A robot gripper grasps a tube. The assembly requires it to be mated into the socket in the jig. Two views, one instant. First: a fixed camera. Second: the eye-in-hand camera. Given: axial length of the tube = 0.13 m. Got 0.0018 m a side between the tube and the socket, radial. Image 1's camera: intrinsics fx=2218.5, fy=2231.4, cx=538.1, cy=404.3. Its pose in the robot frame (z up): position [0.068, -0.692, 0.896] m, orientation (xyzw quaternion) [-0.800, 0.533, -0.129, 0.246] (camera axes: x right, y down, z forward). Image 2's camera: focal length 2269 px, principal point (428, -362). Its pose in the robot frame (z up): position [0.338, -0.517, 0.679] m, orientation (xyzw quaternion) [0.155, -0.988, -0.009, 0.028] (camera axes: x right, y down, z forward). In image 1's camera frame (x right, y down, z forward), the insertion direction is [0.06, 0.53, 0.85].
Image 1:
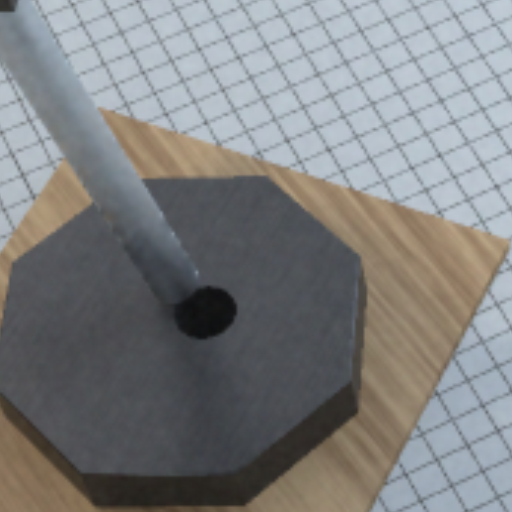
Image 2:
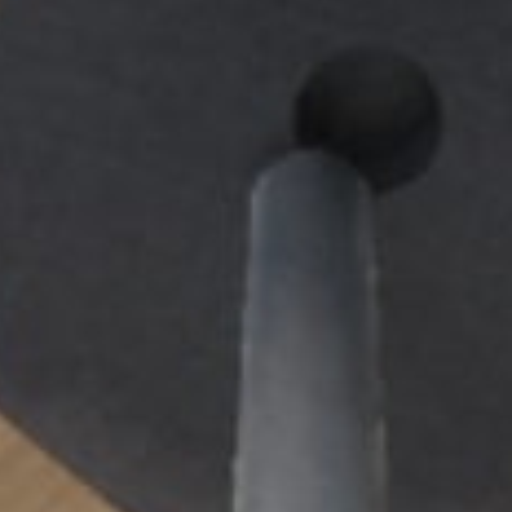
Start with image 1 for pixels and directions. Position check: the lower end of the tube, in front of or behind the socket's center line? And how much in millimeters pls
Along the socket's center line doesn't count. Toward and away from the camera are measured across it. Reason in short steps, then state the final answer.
Image 1: leading end at (176, 284), socket at (205, 312)
Image 2: leading end at (311, 205), socket at (368, 121)
Let g be the gap along the axis, d the offset away from image 1's camera, and s the offset to the right in image 1
s ≈ -4.7 mm
In image 1 it looks 8.9 mm out along the axis: 0.59 g + 0.81 d + 0.01 s = 8.9
In image 2 it looks -6.9 mm across the axis (right is positive): -0.95 d - 0.33 s = -6.9
Solving: g = 3.0 mm, d = 8.9 mm
So: behind, 8.9 mm
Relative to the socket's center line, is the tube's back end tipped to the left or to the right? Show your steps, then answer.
Leading end at (176, 284)
50 mm back along its center line: (98, 160)
If it were straight, that would be at (134, 159)
The difference has a component of 35.1 px to the left
At about 4.33 px/mm, that's 35.1 / 4.33 = 8.1 mm
Its back end leans asin(8.1 / 50) = 9° that way, so its leading end points to the right
So: left
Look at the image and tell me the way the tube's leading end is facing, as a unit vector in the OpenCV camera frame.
[0.23, 0.53, 0.81]
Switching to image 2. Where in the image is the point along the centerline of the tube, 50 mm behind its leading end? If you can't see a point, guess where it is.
(311, 476)
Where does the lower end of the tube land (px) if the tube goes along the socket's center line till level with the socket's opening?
(311, 197)
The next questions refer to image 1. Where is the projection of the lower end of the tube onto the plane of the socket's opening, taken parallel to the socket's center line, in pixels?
(178, 291)
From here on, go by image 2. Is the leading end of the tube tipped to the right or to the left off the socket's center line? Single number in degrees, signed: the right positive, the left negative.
0
